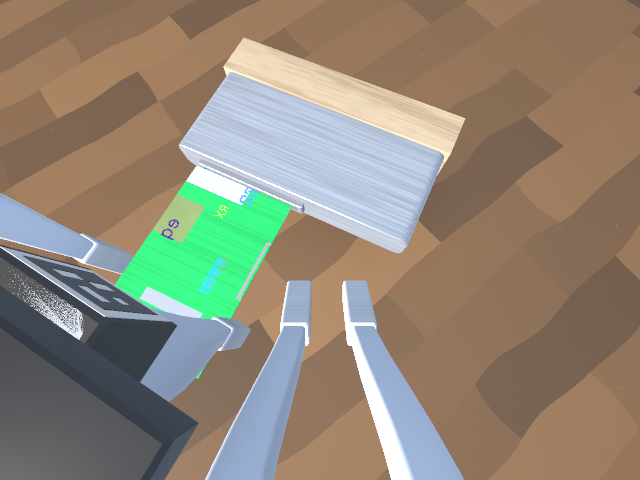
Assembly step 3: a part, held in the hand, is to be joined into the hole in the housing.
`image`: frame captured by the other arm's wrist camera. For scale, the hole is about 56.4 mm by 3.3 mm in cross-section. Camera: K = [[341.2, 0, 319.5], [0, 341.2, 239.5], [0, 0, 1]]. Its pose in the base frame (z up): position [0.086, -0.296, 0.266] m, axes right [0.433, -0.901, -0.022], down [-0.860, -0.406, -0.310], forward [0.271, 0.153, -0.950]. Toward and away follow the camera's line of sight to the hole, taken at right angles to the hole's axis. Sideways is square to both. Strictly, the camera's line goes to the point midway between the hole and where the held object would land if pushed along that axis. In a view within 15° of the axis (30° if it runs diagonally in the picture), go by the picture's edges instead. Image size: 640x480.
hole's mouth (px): (250, 188)
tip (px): (243, 185)
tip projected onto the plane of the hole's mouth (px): (246, 180)
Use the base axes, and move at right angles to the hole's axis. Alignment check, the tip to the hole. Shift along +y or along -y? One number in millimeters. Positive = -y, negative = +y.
-0.3
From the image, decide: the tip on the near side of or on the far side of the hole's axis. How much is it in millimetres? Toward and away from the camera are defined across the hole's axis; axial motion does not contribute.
near side, 8.3 mm
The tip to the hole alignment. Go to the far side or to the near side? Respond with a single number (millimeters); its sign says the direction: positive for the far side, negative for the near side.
8.3
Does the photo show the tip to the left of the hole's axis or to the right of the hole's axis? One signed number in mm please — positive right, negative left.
-3.4
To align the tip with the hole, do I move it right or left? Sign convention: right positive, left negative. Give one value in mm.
3.4
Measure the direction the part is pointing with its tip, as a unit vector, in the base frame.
[1.00, 0.02, -0.05]
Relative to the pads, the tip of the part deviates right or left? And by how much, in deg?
left, 5 degrees
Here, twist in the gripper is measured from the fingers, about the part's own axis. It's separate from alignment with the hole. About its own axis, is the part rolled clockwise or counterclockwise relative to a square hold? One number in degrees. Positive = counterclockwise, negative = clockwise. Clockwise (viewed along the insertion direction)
0
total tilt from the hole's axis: 3 degrees
